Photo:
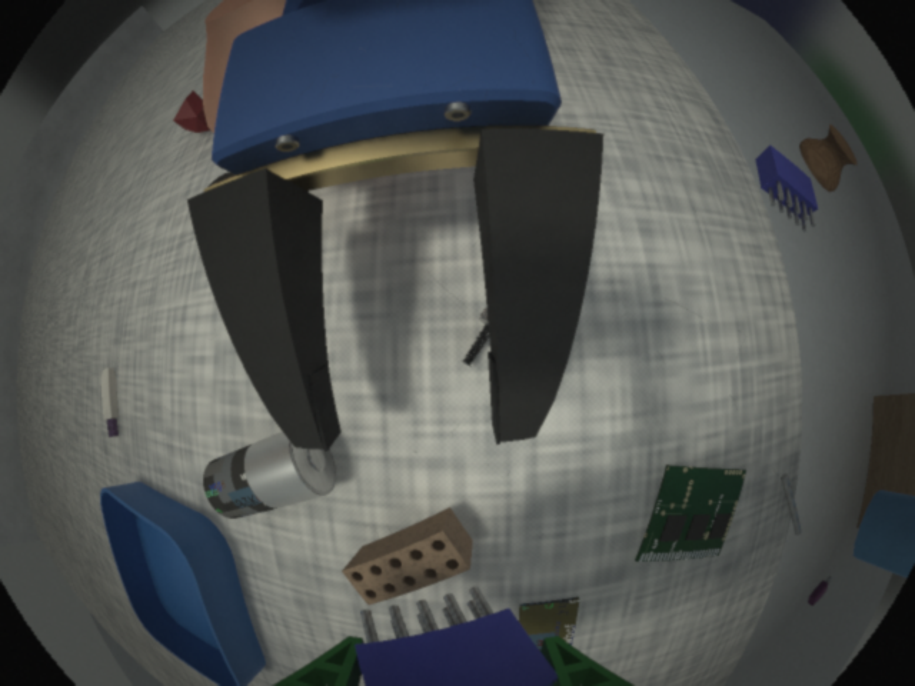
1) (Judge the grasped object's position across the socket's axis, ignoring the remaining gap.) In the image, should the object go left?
Yes

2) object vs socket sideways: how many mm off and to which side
9.4 mm, right

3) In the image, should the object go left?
Yes

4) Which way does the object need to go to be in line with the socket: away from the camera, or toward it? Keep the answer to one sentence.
It needs to go toward the camera.

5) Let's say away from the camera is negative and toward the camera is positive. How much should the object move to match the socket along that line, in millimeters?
+3.4 mm

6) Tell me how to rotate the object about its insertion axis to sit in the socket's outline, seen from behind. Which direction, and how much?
Counterclockwise, 32 degrees

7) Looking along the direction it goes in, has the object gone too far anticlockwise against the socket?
No

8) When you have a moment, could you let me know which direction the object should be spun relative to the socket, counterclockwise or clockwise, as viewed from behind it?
Counterclockwise

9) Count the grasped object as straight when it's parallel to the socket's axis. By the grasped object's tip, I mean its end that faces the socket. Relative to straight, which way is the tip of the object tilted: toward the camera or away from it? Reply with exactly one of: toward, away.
toward

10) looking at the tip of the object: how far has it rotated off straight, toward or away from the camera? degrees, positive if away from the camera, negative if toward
-12°

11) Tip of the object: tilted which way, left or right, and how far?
31° to the left
